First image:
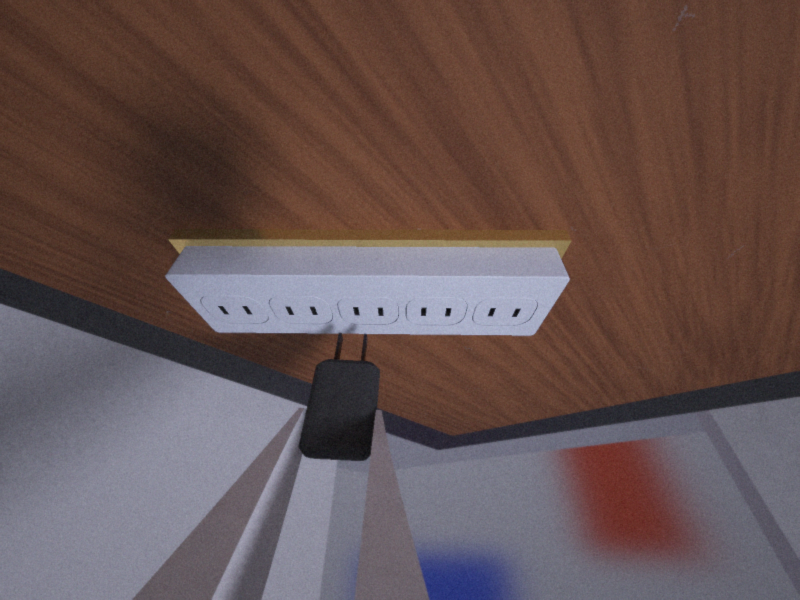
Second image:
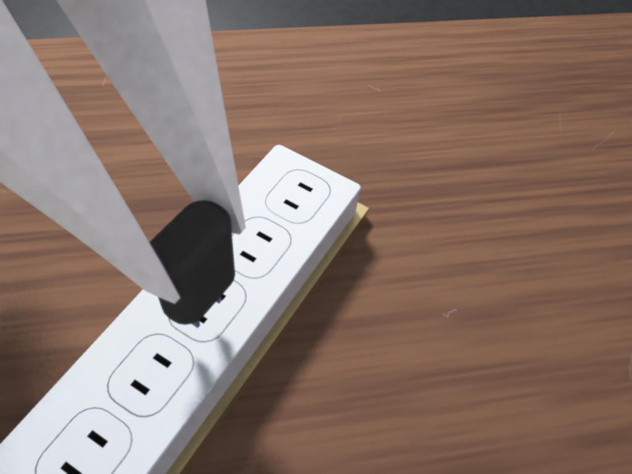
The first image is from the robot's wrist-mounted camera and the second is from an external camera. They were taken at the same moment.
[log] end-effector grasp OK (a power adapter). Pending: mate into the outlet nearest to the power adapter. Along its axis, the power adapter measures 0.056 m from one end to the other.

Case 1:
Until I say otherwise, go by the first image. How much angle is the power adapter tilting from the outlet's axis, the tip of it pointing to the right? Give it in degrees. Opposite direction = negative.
1

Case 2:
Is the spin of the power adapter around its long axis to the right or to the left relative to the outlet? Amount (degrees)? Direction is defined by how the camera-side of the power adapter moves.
Right, 3°

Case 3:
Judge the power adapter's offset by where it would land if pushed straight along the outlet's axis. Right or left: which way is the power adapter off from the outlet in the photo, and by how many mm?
Left, 6.2 mm

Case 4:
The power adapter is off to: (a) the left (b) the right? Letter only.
a

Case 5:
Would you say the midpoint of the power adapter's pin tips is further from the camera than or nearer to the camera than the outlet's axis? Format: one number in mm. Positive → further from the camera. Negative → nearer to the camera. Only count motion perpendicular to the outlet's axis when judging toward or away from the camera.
5.9

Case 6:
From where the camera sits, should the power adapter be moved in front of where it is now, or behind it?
in front

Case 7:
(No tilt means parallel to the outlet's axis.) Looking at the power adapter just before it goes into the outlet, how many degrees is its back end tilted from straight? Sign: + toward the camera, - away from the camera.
-2°

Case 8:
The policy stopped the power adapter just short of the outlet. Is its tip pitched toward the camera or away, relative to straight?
Its tip is pitched toward the camera.
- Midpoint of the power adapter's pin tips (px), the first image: [353, 335]
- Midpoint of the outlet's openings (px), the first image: [368, 311]
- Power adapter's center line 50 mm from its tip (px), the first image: [337, 441]
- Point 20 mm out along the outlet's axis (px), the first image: [365, 345]
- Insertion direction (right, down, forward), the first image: [0.02, -0.79, 0.61]
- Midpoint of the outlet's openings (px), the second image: [207, 305]
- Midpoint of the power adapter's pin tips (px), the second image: [203, 310]
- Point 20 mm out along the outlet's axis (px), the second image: [203, 280]
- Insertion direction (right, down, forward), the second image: [-0.07, 0.57, 0.82]
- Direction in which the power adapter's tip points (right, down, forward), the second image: [-0.08, 0.54, 0.84]
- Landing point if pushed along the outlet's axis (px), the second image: [206, 324]
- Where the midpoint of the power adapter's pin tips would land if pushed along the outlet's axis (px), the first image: [356, 316]
